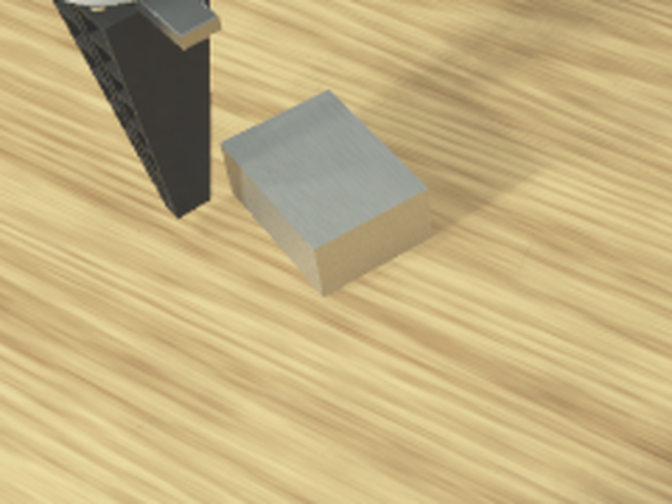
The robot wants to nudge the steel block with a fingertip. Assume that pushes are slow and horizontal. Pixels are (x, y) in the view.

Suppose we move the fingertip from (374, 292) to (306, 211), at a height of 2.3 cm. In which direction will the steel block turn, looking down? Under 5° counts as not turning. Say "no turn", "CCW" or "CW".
CW
